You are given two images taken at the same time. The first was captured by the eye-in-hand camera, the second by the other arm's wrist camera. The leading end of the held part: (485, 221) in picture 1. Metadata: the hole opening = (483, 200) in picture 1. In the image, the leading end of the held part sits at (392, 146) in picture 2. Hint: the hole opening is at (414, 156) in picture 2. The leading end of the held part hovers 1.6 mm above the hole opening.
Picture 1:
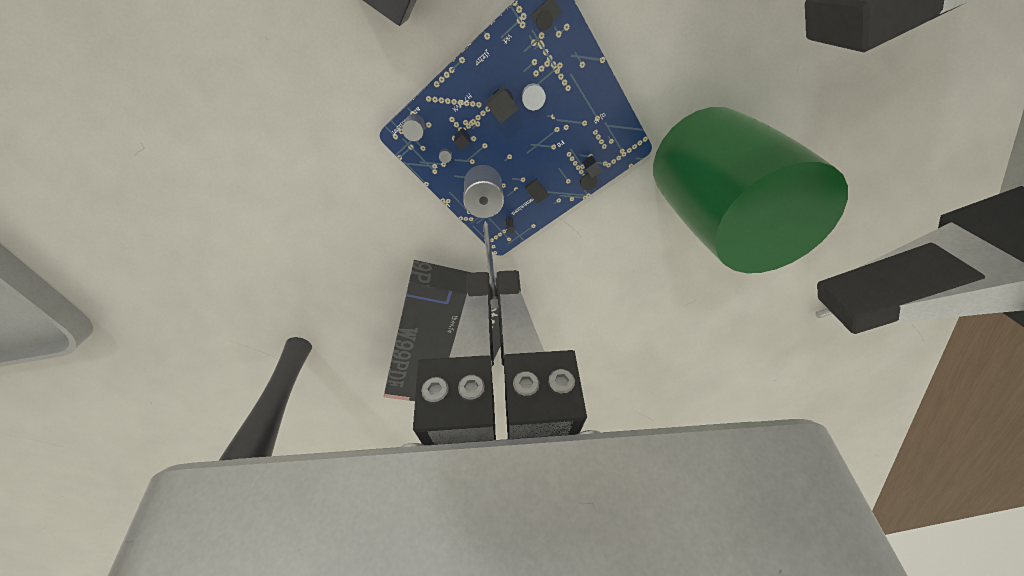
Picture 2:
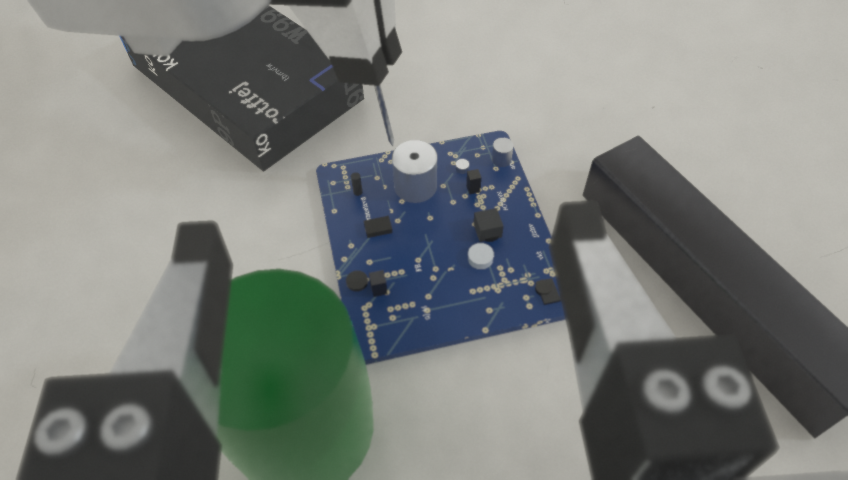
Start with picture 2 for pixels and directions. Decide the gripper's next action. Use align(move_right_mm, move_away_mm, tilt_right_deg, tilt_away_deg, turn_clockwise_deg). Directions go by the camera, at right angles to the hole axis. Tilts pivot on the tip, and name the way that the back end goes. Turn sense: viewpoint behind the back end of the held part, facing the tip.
align(6.8, -3.3, 7, -1, 0)
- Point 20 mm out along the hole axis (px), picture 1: (484, 229)
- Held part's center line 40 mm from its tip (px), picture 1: (494, 299)
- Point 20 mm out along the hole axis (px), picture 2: (412, 111)
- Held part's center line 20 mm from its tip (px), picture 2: (381, 100)
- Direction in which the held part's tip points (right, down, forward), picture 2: [0.14, 0.57, 0.81]
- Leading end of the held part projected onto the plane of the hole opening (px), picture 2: (393, 149)
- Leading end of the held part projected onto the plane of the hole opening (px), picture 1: (485, 219)
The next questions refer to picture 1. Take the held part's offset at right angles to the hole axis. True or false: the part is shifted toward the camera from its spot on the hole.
False
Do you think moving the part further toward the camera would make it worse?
No
